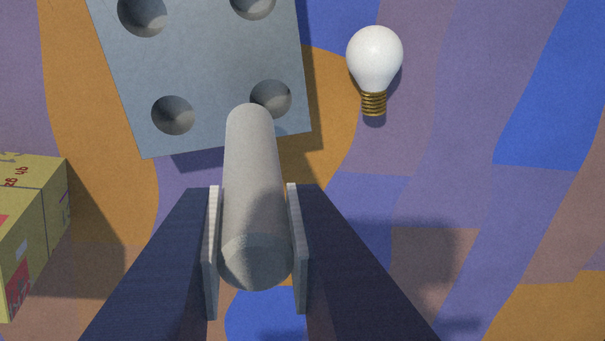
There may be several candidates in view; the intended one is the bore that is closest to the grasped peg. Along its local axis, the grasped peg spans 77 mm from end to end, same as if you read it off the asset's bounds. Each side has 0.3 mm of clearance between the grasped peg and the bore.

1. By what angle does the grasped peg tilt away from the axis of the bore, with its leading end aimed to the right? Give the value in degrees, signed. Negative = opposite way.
0
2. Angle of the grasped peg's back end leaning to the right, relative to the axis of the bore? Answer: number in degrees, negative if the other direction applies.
0
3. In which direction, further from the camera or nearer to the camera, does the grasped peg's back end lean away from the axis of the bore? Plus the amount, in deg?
1° further
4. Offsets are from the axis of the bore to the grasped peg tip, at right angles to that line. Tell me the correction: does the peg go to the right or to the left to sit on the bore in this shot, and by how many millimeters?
To the right, 8.8 millimeters
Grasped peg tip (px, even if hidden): (249, 122)
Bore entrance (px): (270, 99)
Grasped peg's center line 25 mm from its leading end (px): (251, 155)
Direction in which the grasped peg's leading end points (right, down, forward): [-0.12, -0.50, 0.86]
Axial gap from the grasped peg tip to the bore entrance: 2.22 cm
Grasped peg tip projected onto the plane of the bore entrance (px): (249, 101)
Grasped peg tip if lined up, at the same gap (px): (274, 120)
